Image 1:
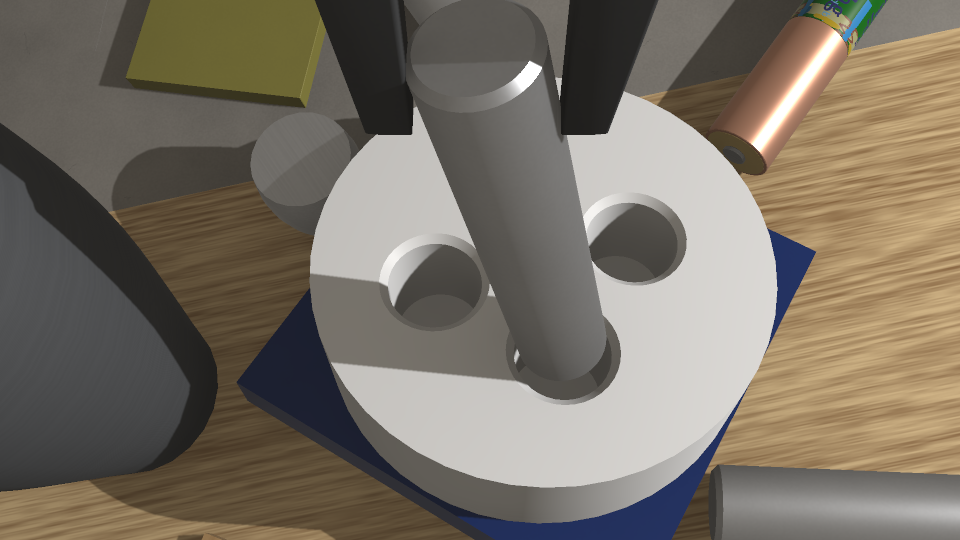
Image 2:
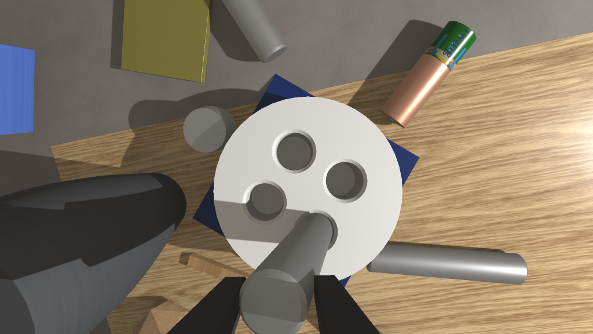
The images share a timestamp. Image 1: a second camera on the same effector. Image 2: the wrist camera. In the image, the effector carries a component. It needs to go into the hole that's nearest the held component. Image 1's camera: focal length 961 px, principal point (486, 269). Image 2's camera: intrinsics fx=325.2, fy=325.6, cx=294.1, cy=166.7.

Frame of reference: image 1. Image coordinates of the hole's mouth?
(563, 350)

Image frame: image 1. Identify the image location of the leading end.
(562, 341)

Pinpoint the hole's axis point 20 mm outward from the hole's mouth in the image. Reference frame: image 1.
(569, 314)

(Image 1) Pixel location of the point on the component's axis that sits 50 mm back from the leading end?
(531, 241)

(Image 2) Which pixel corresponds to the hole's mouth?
(315, 232)

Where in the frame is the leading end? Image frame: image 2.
(315, 230)

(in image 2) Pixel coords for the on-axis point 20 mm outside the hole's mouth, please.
(318, 239)

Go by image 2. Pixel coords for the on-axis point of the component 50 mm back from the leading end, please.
(302, 252)

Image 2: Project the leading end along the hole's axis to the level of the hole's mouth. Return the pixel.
(315, 229)

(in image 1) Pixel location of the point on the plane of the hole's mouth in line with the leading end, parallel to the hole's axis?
(561, 344)

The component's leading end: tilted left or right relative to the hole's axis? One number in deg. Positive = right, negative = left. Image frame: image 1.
11

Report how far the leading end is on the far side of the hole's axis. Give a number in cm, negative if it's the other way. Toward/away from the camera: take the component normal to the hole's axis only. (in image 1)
0.15

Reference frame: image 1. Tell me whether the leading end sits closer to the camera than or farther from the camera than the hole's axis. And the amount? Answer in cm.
farther, 0.15 cm

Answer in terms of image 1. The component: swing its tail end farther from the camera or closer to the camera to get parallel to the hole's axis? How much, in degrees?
farther, 3°

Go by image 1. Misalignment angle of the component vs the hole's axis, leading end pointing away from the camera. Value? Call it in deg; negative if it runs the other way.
3

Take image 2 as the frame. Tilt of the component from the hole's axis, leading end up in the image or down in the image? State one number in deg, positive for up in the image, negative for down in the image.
1

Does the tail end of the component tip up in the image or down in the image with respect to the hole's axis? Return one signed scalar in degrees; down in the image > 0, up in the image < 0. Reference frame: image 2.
1
